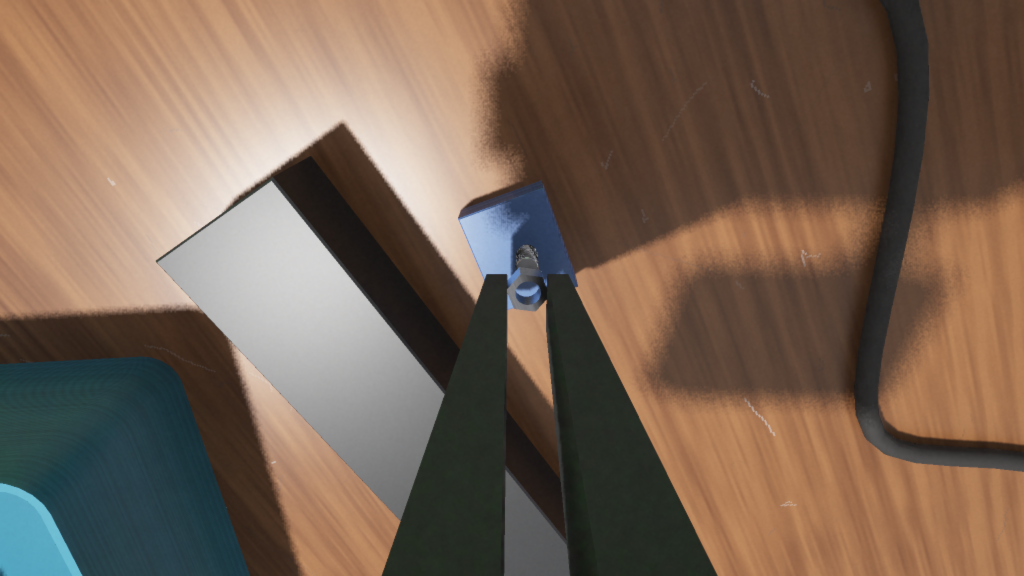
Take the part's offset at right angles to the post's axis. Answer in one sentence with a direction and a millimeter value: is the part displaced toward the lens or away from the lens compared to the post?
It is displaced 4.5 mm away from the lens.
